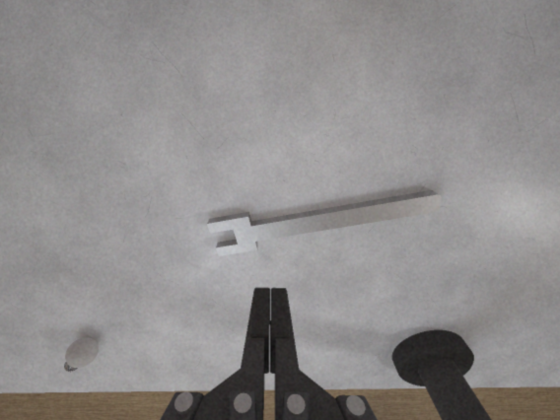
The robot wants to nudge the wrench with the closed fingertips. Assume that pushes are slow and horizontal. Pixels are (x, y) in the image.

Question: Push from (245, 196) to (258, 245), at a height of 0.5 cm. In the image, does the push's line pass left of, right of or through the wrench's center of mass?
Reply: Left of it

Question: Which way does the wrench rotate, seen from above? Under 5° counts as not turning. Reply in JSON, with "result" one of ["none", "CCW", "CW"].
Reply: {"result": "CCW"}
